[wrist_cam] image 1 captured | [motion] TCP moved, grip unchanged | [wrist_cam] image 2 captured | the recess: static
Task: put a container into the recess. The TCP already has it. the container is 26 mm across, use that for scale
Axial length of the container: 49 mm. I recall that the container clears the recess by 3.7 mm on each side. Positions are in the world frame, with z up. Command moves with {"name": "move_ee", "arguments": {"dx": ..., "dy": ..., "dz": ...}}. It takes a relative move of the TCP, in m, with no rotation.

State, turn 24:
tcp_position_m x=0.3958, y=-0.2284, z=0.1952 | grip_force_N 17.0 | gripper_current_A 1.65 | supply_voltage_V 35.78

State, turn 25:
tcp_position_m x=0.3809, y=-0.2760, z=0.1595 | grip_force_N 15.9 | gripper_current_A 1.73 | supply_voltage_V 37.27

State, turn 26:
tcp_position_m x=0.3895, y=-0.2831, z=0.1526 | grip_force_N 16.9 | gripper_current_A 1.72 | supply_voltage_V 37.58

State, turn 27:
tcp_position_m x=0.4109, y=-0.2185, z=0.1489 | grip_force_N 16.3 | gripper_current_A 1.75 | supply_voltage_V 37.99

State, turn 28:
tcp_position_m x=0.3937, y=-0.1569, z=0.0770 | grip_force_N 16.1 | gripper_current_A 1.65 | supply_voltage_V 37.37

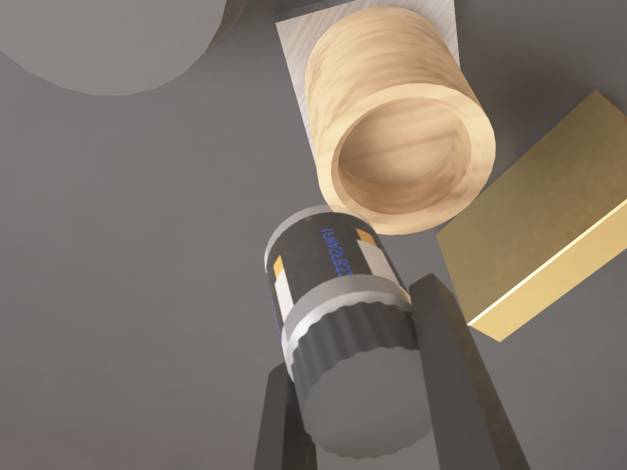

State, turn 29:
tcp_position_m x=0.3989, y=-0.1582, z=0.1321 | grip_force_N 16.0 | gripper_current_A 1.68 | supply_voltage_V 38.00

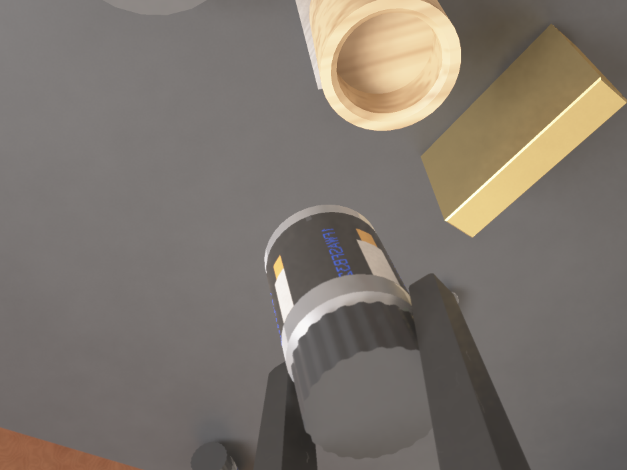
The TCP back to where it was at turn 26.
{"name": "move_ee", "arguments": {"dx": -0.0094, "dy": -0.1249, "dz": 0.0205}}
